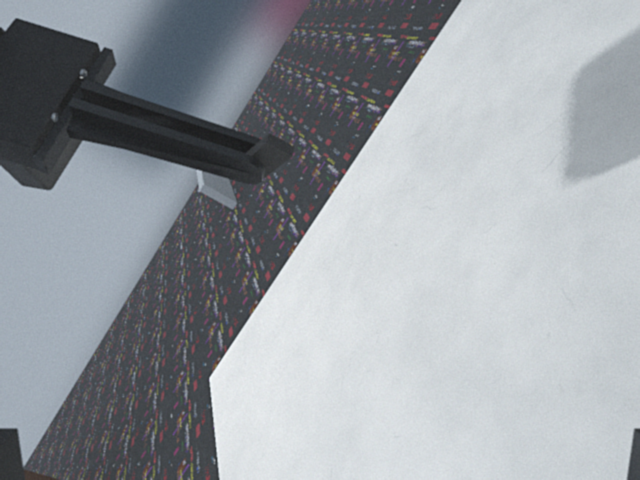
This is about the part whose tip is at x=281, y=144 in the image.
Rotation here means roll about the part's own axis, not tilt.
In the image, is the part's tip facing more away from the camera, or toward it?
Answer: toward

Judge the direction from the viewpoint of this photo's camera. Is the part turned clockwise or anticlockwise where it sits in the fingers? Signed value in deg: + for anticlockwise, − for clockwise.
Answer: 5.9
